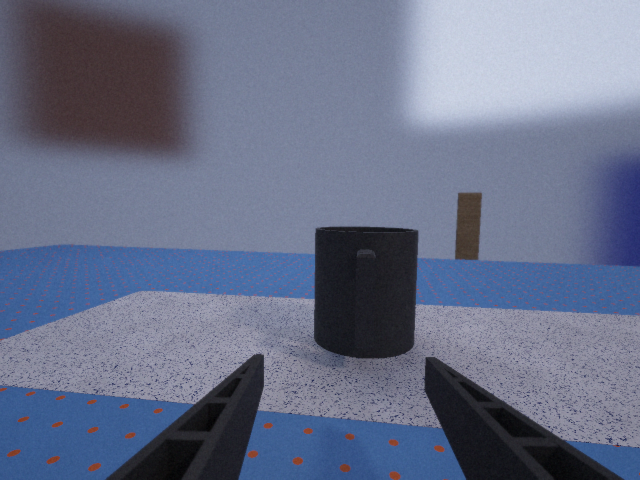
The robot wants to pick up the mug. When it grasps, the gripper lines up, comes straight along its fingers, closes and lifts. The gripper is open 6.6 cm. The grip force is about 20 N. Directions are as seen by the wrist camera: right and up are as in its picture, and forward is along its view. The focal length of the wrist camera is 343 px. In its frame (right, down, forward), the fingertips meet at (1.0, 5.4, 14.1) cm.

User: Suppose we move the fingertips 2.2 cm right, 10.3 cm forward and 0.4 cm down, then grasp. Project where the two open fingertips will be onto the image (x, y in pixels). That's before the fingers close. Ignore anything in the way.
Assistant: (317, 321) and (411, 322)

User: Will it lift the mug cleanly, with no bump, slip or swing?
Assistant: Yes.

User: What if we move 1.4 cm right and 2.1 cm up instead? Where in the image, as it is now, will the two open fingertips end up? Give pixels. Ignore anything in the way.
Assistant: (298, 318) and (459, 321)
